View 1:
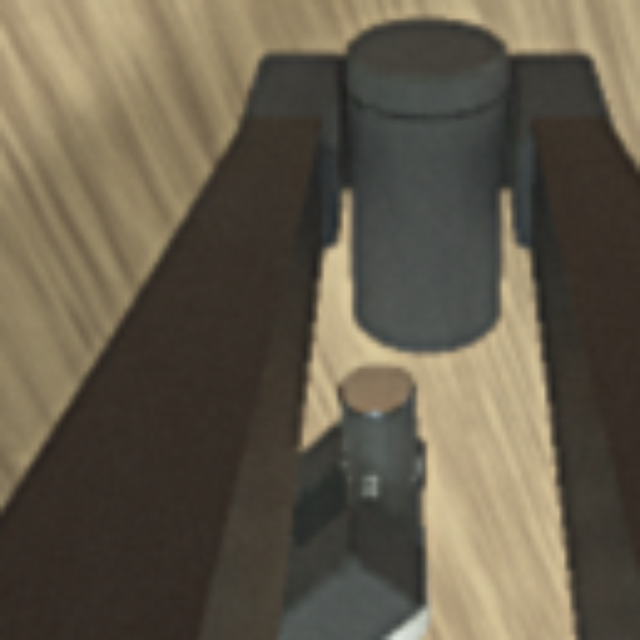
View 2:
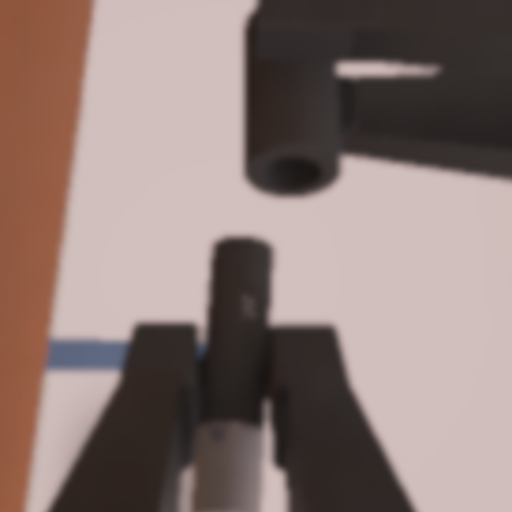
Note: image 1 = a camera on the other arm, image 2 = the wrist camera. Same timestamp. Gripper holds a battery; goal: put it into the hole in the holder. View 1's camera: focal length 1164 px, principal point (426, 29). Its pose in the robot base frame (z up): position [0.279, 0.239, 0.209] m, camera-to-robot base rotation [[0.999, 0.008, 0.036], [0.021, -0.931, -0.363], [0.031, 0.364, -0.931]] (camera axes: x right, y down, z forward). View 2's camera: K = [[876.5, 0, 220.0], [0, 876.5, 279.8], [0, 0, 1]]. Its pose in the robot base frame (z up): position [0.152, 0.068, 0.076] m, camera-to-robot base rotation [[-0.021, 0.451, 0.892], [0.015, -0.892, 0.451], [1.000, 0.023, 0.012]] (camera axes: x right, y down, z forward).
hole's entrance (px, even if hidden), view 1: (426, 310)
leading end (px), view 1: (376, 387)
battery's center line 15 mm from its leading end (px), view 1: (383, 472)
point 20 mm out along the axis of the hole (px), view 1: (426, 442)
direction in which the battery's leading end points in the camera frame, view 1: [-0.05, -0.91, -0.41]
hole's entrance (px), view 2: (292, 174)
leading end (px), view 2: (242, 247)
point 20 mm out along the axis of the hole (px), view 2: (294, 273)
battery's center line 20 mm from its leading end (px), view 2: (235, 363)
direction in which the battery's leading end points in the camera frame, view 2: [0.07, -0.92, 0.38]
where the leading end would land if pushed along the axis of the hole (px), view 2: (243, 152)
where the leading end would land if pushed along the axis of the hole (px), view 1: (374, 269)

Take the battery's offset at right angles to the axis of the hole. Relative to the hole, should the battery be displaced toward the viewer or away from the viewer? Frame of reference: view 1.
Toward the viewer

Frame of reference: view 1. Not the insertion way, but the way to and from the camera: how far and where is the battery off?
9.0 mm too far from the camera

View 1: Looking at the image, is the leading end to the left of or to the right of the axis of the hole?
left

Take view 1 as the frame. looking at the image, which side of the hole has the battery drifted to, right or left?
left

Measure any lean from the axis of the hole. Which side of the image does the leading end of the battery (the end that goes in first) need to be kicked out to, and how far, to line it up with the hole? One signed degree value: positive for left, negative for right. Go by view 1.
-3°

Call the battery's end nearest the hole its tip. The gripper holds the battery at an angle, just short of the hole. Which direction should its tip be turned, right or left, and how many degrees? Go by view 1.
Right, 3 degrees

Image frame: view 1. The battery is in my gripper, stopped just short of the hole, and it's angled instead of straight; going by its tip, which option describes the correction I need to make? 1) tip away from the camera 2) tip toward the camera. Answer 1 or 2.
1

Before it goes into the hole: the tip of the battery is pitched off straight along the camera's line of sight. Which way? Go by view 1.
Toward the lens
